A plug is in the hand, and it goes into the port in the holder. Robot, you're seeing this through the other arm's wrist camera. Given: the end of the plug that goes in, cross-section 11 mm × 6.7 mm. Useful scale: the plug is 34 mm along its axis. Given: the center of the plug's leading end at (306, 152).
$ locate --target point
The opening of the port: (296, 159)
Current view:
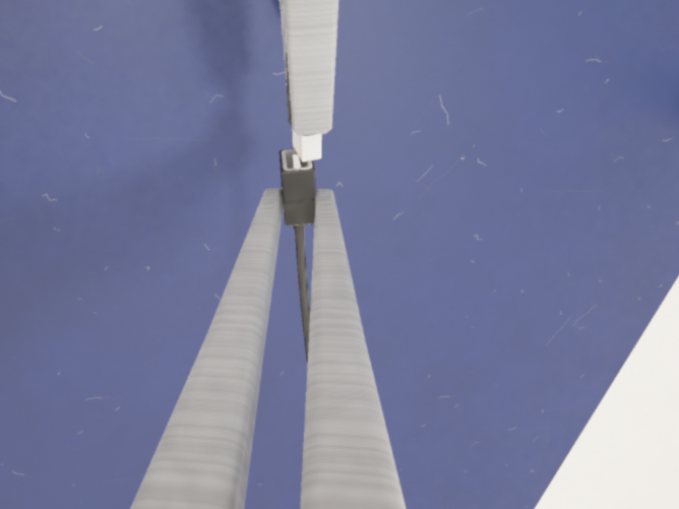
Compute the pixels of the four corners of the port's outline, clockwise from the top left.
(284, 151), (305, 150), (308, 167), (287, 168)
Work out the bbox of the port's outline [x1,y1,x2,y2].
[284, 150, 308, 168]
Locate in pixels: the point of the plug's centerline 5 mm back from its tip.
(306, 139)
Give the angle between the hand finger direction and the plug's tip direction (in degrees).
2.8
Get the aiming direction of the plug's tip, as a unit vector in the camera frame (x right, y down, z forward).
[0.05, 0.78, 0.63]
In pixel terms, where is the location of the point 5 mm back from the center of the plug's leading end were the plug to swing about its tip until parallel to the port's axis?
(306, 139)
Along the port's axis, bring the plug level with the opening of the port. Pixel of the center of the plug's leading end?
(307, 154)
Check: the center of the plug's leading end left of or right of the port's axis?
Right
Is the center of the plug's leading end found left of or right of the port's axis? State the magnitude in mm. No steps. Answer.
4 mm right
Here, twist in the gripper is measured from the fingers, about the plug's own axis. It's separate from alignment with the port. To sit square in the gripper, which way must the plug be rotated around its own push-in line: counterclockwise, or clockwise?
It must be rotated clockwise, by 12.4 degrees.
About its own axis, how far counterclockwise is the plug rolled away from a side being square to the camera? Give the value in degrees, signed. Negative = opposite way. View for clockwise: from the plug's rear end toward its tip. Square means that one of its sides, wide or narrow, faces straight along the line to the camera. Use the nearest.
+17.8
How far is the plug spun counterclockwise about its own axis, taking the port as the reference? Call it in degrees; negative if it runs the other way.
+12.4
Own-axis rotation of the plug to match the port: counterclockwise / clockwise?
Clockwise
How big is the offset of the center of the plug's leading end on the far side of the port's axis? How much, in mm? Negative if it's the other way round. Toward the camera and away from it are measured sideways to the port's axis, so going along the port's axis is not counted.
+3
